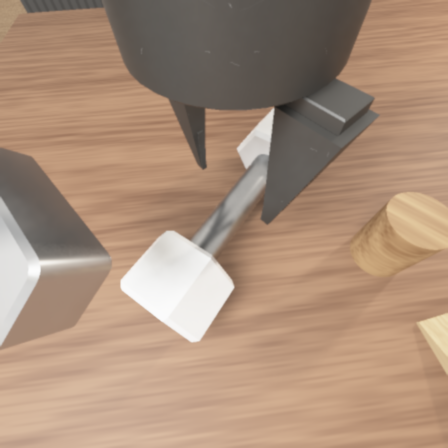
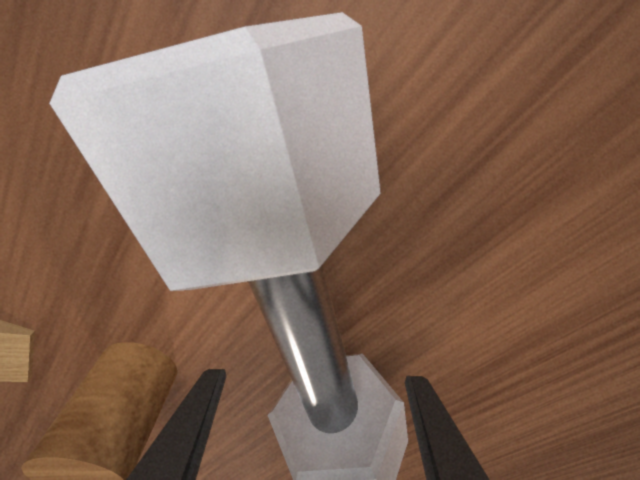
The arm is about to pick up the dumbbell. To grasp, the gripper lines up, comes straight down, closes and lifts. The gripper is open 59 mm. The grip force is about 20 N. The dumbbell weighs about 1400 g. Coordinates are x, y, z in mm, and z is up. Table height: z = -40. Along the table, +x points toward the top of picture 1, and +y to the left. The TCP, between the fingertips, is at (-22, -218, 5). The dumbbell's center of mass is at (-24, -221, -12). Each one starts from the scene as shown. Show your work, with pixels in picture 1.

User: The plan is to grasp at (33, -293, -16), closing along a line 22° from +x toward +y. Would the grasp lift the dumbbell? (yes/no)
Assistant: Open fingertips: (297, 134) and (333, 179)
Their height above the table: 24 mm
Way in: clear.
The fingers overlap it by 28 mm from their tips.
They meet a corner or a slope.
That's too steep for friction to hold.
Answer: no

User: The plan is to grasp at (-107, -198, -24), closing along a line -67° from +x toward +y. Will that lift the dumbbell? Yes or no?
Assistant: Open fingertips: (158, 344) and (243, 306)
Their height above the table: 16 mm
Way in: clear.
The fingers overlap it by 34 mm from their tips.
They meet a corner or a slope.
That's too steep for friction to hold.
Answer: No
